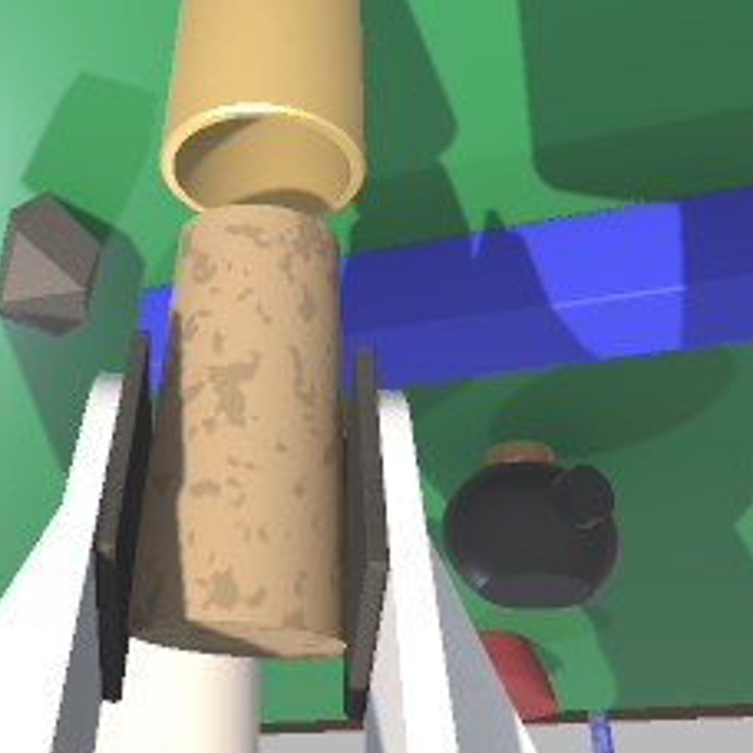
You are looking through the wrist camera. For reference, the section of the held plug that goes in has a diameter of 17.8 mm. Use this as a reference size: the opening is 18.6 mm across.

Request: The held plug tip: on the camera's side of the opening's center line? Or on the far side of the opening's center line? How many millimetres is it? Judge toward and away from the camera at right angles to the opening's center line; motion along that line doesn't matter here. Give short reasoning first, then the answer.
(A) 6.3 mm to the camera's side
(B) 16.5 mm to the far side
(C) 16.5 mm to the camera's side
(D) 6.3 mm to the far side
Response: Tip at (259, 242), opening at (261, 172)
Gap along the axis ≈ 4.4 mm
Pushed straight in, it lands at (261, 207)
Its miss has a component of 34.7 px away from the camera
Scale that way ≈ 5.47 px/mm
Offset = 34.7 / 5.47 = 6.3 mm
Answer: D

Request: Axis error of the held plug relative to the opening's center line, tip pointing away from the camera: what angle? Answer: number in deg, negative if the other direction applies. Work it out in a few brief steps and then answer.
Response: If it were straight, the held plug would be seen about 58° from end-on
It's seen about 64° from end-on
Its tail end leans 64 - 58 = 6° away from the camera, so its tip points towards the camera
Answer: -6

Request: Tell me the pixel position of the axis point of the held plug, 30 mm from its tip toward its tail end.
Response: (241, 553)

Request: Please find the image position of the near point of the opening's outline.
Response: (264, 116)

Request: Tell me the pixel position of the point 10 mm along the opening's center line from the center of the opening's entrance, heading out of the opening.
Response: (257, 256)
